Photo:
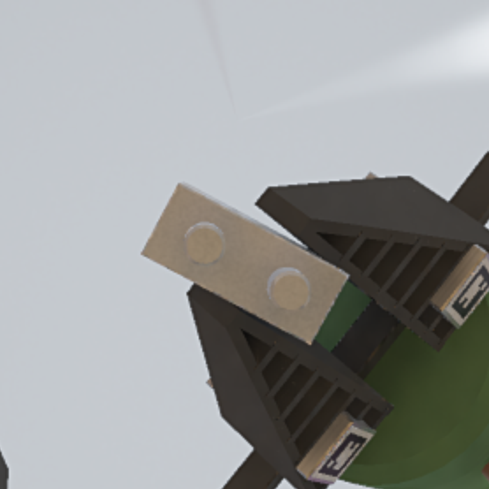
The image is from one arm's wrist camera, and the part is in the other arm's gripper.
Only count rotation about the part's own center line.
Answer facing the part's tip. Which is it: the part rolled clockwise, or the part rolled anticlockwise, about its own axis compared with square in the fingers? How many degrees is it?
anticlockwise, 9°
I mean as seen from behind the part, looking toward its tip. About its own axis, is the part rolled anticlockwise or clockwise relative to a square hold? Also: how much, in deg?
clockwise, 9°
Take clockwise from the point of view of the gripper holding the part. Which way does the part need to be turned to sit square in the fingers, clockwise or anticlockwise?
anticlockwise
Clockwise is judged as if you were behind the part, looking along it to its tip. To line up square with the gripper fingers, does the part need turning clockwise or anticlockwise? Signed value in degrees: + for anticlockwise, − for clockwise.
9
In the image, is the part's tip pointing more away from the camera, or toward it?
toward
